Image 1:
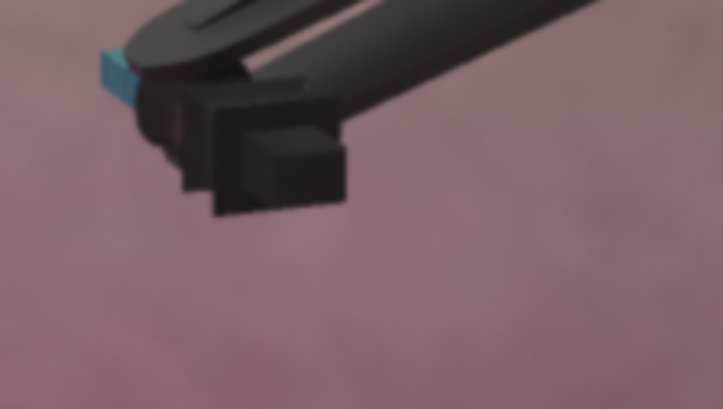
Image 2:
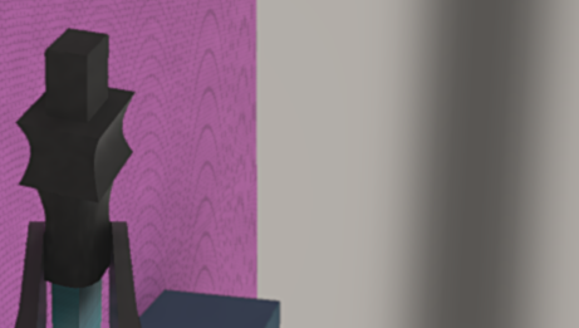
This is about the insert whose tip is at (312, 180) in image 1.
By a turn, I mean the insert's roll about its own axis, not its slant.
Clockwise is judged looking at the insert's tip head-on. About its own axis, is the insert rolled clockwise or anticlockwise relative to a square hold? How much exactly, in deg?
22° clockwise
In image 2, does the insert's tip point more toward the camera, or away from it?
Toward
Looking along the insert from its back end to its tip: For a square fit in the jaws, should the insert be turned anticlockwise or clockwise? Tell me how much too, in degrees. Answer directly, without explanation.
22° clockwise
